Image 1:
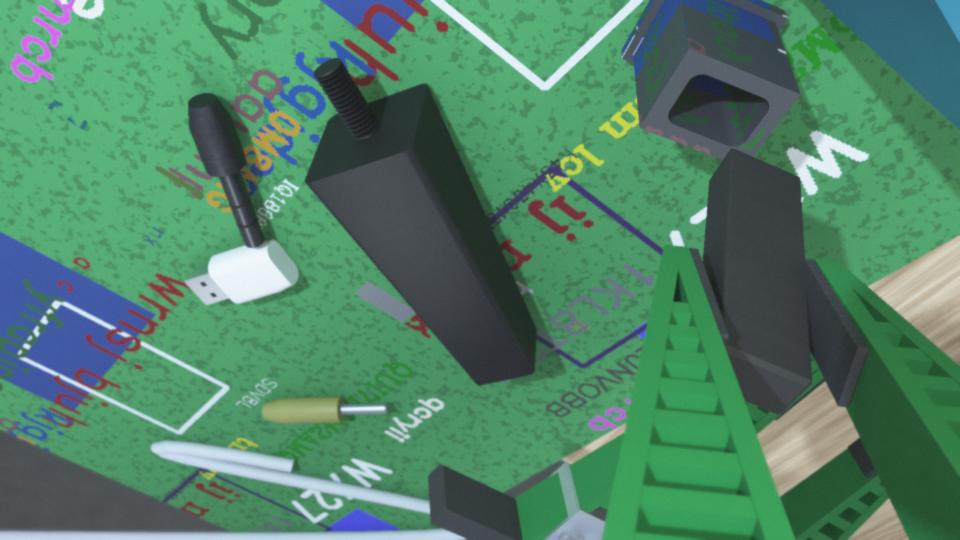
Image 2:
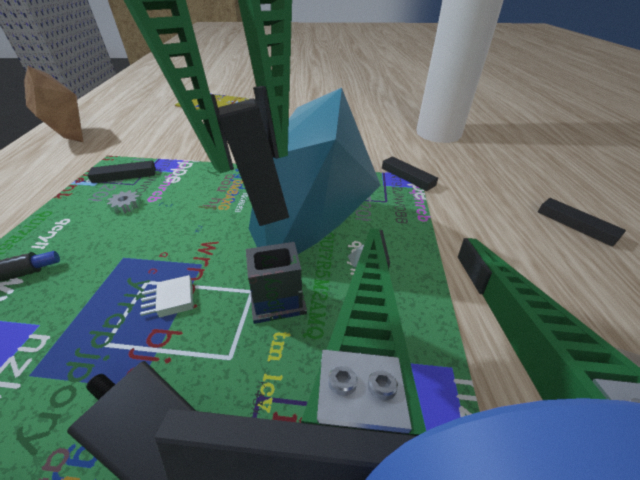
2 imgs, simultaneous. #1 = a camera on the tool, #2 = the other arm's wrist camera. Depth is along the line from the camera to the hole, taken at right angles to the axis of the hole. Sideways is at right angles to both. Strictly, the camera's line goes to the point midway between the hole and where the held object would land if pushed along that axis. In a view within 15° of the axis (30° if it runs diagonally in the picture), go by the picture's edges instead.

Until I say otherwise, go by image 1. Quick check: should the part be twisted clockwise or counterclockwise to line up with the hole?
clockwise
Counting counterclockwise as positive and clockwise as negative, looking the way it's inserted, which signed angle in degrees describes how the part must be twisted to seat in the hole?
-3°
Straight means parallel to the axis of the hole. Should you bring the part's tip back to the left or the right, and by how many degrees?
The left, 8°
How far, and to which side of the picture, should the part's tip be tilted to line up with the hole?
8° to the left
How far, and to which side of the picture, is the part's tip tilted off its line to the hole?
8° to the right
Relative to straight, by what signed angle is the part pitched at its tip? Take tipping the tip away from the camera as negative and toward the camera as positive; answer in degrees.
-5°
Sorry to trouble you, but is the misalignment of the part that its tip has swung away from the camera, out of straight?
Yes
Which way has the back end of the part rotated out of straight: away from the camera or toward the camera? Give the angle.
Toward the camera, 5°
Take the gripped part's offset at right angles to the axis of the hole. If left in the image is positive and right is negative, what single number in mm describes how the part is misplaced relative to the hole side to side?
-4 mm
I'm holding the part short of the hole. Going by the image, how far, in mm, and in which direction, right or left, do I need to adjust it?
4 mm, left
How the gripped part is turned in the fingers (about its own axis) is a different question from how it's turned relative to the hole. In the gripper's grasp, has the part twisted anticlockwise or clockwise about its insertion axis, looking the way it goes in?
Clockwise
